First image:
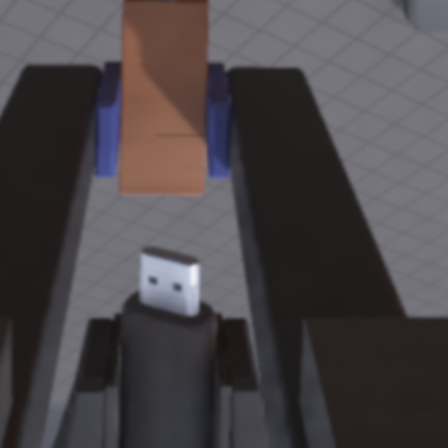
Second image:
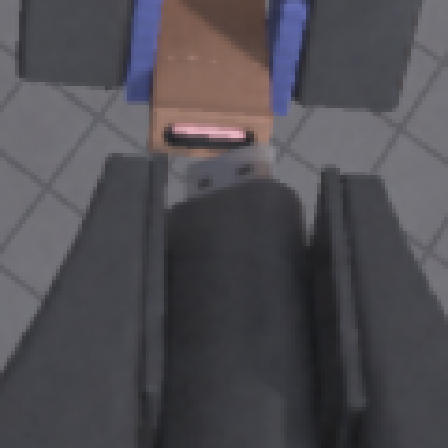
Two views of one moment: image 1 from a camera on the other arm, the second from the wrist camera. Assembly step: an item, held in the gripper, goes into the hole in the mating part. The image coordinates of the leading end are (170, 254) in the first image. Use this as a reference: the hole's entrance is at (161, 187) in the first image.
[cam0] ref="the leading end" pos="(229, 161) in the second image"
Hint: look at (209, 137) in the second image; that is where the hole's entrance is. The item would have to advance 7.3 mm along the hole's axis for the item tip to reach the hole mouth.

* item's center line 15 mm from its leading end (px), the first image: (167, 366)
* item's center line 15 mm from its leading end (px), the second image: (231, 290)
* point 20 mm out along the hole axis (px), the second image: (210, 301)
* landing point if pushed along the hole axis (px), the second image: (227, 107)
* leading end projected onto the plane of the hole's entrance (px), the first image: (171, 199)

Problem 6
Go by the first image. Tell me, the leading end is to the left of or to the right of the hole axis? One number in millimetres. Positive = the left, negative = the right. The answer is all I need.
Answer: -1.3

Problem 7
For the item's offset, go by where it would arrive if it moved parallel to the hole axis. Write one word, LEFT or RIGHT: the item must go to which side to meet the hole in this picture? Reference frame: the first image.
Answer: LEFT

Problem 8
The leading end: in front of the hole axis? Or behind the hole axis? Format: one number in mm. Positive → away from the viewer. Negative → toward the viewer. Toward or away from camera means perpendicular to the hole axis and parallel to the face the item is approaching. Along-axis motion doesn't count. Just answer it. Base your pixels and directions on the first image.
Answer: -3.7

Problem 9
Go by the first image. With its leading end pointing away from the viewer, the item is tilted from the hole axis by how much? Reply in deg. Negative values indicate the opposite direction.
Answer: 0

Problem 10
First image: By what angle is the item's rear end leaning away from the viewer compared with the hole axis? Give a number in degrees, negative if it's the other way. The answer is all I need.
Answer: 0

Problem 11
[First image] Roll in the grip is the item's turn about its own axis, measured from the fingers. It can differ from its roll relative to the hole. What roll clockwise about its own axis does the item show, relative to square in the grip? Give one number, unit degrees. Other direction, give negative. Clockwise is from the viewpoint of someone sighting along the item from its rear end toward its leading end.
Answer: -28

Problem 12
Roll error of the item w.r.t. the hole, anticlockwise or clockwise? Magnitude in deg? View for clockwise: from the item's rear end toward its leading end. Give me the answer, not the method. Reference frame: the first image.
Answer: 28° anticlockwise

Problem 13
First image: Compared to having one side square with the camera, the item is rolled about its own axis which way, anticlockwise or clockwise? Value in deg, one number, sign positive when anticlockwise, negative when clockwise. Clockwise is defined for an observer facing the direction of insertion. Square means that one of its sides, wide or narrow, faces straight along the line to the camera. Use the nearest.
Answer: +27

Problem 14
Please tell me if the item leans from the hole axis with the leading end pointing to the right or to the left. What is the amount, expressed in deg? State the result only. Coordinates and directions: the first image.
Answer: 0°

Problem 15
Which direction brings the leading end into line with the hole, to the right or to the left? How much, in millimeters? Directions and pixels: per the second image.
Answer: 1.7 mm left

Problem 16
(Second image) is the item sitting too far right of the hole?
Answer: yes
